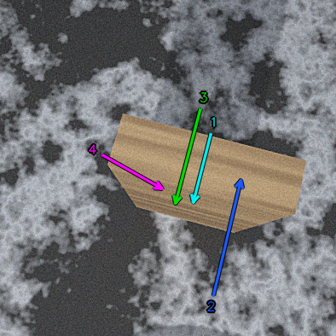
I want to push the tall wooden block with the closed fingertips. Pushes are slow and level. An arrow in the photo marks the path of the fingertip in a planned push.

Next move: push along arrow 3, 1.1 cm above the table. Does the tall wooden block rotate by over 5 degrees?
Yes.
